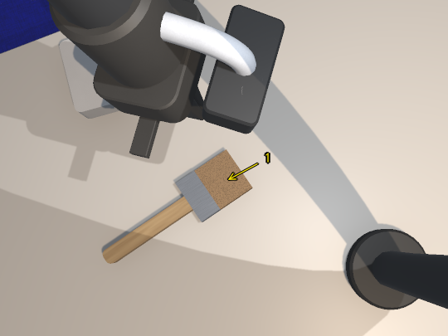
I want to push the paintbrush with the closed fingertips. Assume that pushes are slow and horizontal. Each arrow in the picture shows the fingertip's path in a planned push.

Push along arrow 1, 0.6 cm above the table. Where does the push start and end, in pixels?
From [257, 163] to [228, 179]

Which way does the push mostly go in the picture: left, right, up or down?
left

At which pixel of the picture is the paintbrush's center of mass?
[189, 202]

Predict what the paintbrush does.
It slides along with almost no turn.
